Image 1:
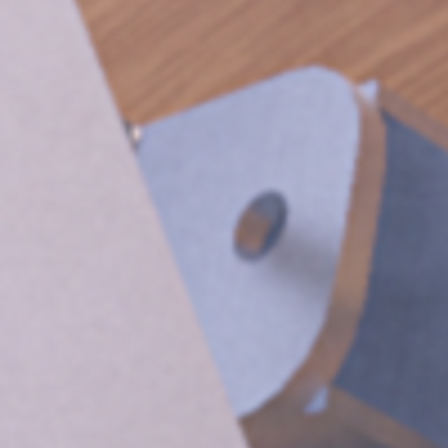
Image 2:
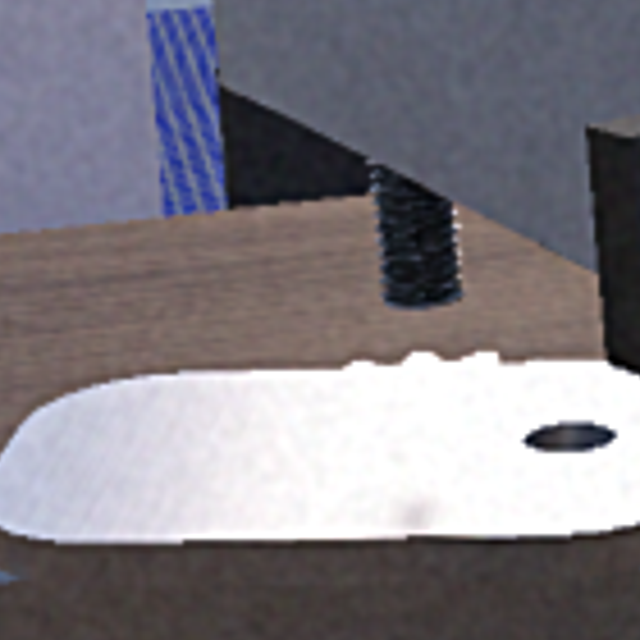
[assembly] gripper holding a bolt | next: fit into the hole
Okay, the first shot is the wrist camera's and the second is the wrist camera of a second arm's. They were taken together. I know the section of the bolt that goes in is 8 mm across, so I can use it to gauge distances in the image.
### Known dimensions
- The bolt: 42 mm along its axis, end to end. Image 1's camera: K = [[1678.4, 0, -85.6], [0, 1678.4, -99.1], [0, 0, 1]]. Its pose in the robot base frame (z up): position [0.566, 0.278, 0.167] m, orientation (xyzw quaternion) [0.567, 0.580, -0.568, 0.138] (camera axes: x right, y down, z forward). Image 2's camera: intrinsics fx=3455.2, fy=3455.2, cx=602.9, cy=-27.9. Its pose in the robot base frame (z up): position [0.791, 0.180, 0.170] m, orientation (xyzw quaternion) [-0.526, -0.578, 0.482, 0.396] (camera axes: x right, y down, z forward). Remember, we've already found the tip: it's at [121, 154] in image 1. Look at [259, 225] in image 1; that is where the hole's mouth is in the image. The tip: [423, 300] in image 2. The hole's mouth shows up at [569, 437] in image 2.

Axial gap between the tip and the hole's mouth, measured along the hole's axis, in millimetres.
11 mm
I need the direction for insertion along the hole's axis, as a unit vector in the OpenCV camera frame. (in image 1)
[0.81, 0.50, 0.32]
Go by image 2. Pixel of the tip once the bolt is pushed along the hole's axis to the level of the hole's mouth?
[430, 415]
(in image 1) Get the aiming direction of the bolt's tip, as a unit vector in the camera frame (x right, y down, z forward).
[0.81, 0.54, 0.25]
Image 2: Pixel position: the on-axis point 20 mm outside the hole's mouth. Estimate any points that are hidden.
[558, 231]
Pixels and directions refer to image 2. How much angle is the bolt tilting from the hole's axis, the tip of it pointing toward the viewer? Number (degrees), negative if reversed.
4
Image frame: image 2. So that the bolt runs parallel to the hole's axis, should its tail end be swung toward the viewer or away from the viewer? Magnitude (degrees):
4° toward
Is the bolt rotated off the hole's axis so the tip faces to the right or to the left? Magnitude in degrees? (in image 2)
2° right
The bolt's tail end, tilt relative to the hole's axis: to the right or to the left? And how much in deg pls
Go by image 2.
2° left
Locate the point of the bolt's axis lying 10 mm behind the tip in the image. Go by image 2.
[413, 197]
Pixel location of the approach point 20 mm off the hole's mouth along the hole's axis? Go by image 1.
[125, 146]
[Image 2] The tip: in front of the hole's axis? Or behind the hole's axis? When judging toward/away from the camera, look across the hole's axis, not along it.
Behind
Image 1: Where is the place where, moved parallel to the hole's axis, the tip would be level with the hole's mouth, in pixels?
[192, 197]
